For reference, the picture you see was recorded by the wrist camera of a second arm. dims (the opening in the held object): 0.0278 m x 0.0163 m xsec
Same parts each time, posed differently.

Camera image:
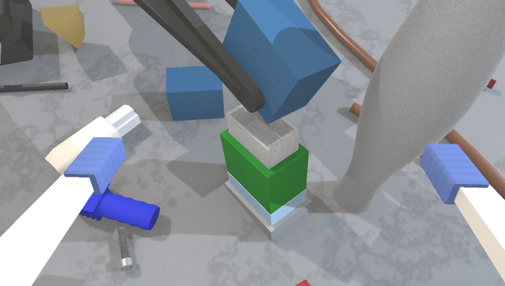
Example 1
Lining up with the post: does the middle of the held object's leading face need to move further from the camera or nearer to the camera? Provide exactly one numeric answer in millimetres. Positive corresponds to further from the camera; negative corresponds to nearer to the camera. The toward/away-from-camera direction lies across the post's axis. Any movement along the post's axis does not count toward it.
-1.3
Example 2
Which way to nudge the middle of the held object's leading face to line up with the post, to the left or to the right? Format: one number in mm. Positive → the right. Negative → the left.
-1.6
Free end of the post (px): (260, 121)
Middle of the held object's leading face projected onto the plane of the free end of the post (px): (264, 118)

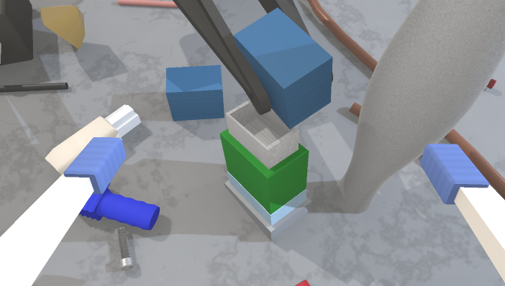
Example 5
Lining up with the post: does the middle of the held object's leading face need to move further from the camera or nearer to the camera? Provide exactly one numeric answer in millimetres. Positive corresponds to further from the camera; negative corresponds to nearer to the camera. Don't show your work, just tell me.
-8.7
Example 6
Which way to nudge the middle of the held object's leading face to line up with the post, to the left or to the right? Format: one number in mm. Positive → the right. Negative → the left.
-10.5
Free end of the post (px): (260, 121)
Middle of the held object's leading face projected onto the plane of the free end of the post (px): (286, 105)

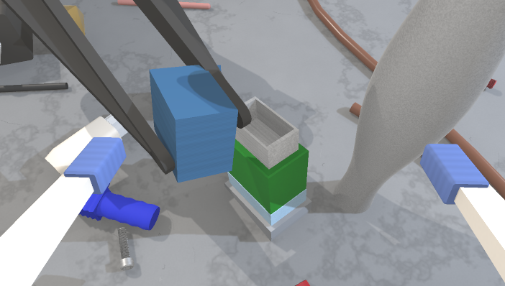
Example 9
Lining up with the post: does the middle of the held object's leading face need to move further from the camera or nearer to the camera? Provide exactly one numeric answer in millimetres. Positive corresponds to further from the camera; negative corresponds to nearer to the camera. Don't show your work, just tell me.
13.0
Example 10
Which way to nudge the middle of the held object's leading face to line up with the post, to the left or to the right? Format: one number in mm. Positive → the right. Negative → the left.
27.4
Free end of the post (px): (260, 121)
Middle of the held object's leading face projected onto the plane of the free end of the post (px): (194, 158)

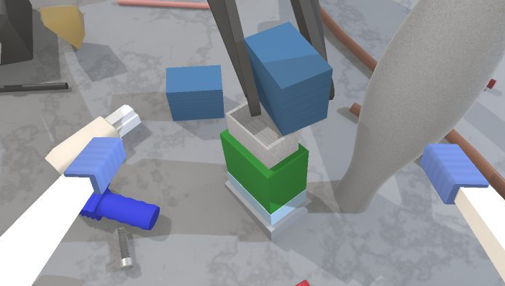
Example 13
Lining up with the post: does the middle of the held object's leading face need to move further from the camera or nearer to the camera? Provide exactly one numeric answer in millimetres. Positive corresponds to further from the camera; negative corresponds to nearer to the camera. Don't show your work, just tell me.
-8.4
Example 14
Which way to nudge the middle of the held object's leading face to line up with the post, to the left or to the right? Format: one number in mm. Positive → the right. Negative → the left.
-10.4
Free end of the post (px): (260, 121)
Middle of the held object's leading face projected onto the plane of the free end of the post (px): (286, 105)

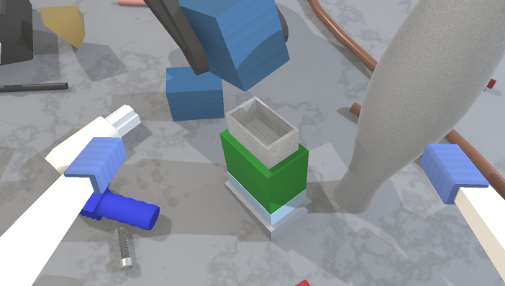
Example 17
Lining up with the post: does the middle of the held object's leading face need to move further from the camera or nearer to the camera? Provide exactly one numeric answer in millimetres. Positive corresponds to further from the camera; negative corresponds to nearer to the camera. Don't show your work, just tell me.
-3.1
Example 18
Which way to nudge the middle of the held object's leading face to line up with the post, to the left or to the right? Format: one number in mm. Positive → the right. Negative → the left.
4.8
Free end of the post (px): (260, 121)
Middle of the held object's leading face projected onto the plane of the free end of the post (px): (248, 117)

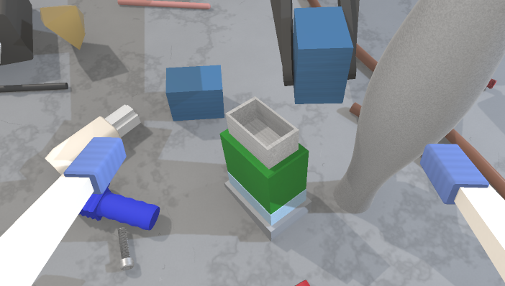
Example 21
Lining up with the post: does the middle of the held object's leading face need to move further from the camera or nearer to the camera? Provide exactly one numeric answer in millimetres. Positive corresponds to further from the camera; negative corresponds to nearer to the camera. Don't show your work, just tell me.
-22.3
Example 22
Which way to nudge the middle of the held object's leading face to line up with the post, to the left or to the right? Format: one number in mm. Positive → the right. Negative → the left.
-21.8
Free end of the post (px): (260, 121)
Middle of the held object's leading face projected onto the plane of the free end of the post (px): (315, 84)

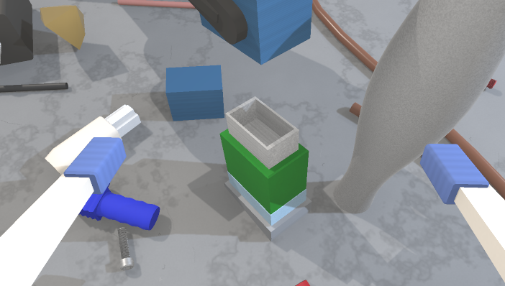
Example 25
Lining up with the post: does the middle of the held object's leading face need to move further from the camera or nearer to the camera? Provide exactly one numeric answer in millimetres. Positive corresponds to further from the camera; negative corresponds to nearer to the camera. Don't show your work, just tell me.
0.0
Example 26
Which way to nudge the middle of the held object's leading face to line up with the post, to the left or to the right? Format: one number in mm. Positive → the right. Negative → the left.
0.0
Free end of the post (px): (260, 121)
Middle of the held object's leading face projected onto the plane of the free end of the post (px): (260, 121)

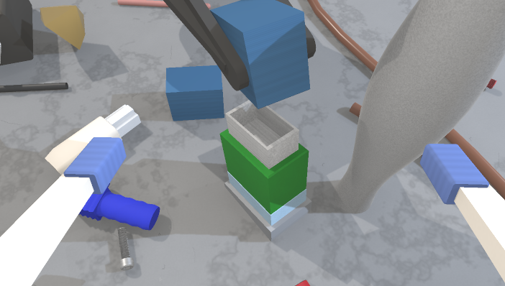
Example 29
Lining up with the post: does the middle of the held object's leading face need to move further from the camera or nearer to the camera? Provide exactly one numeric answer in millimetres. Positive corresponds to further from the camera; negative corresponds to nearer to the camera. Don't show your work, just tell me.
0.4
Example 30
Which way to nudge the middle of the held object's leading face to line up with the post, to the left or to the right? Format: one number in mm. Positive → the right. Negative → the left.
-2.5
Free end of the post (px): (260, 121)
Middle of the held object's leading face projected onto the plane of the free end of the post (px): (267, 121)
